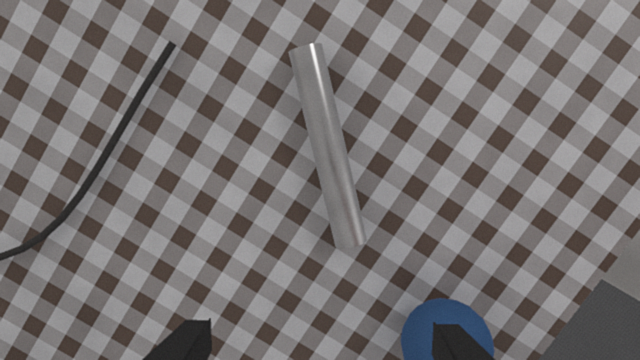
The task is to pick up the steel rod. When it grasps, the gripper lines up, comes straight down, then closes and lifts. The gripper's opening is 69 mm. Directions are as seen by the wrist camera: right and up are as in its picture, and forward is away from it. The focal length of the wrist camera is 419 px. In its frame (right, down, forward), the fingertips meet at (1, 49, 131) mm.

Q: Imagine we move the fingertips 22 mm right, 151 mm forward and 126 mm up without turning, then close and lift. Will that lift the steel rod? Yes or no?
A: No

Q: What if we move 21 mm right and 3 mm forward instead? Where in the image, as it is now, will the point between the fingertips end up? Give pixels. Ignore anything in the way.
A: (387, 333)

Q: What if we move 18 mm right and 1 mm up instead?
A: (380, 334)

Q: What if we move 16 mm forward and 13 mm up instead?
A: (321, 282)
